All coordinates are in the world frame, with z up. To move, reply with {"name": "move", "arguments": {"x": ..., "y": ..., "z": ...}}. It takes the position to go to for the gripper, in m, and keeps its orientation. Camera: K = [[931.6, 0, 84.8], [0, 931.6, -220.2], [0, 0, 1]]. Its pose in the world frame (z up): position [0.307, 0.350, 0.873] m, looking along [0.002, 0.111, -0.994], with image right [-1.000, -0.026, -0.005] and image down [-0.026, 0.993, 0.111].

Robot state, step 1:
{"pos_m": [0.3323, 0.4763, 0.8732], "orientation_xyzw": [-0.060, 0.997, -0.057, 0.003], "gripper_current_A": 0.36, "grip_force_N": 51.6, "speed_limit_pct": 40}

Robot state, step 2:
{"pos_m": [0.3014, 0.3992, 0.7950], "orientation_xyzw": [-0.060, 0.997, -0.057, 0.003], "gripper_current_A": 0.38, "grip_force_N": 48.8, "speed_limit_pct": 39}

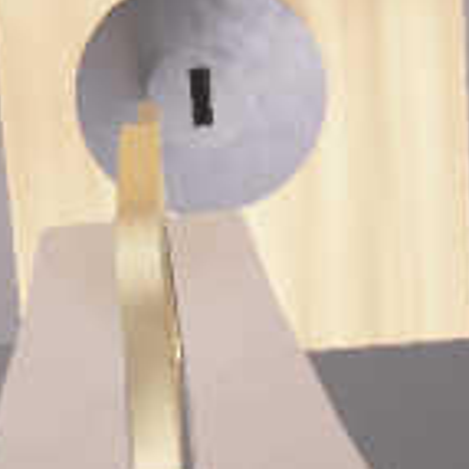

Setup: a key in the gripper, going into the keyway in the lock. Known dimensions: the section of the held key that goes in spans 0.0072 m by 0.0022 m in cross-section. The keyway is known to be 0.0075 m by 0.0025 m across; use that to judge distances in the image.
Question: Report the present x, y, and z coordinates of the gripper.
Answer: [0.3014, 0.3992, 0.7950]
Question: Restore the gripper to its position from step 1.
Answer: {"name": "move", "arguments": {"x": 0.3323, "y": 0.4763, "z": 0.8732}}
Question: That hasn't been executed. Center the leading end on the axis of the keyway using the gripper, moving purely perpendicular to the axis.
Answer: {"name": "move", "arguments": {"x": 0.2950, "y": 0.3985, "z": 0.7950}}
